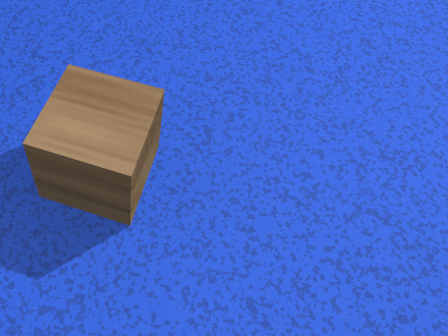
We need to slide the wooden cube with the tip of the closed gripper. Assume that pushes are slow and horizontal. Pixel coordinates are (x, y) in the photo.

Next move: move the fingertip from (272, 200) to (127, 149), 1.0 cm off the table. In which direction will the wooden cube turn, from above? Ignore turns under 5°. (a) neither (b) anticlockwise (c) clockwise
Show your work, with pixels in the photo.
In the photo, it goes mostly left.
The center of mass is at (99, 145). Projected to the push's height, it's at (100, 157).
The push's line passes above the center of mass.
Pushing left, above the center of mass, turns it counterclockwise.
Answer: b
